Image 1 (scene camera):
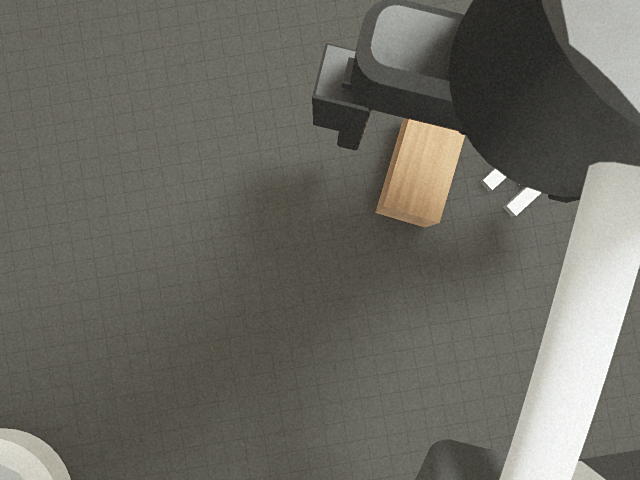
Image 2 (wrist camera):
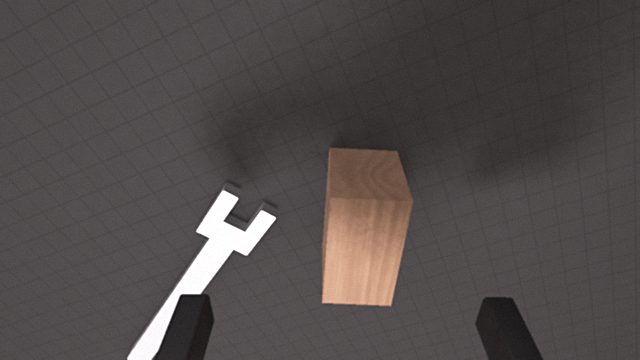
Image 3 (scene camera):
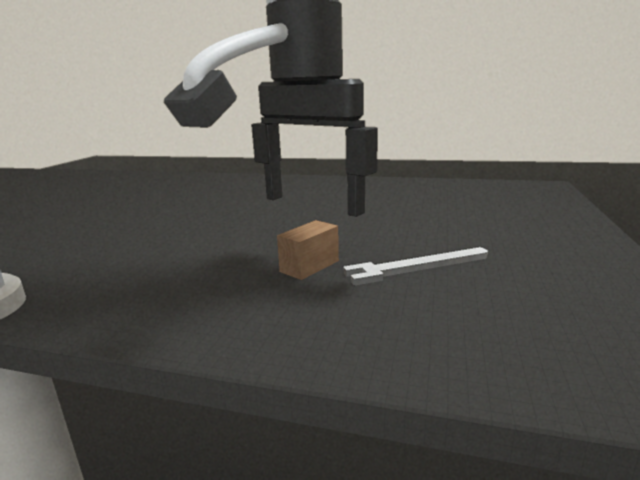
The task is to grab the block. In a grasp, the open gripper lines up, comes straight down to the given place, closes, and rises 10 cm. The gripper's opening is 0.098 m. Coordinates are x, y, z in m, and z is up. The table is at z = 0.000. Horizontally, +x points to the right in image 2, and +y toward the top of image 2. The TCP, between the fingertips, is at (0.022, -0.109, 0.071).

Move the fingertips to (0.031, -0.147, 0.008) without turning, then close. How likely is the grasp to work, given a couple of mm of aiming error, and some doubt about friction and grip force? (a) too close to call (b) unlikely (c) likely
a
